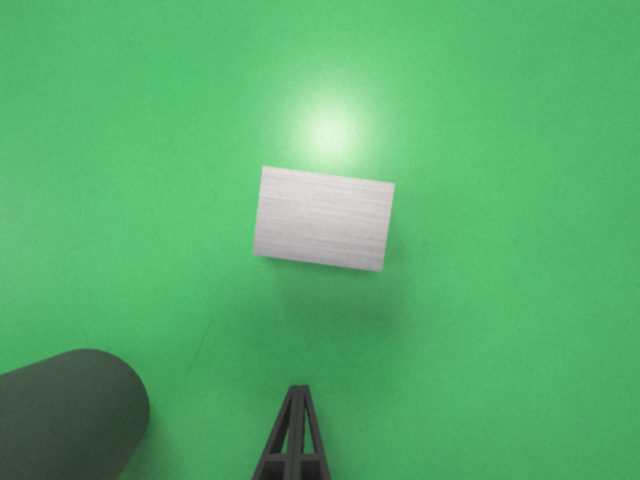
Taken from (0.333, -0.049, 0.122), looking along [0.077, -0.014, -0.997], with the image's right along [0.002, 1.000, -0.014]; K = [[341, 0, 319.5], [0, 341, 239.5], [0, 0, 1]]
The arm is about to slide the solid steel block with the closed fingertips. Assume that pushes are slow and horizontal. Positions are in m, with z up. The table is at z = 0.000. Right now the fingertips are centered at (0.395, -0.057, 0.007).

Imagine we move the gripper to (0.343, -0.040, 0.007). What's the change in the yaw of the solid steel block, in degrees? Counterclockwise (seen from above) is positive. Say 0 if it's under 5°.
21

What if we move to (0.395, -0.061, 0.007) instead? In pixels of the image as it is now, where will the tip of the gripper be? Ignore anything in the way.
(288, 392)

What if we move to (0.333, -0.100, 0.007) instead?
(171, 215)
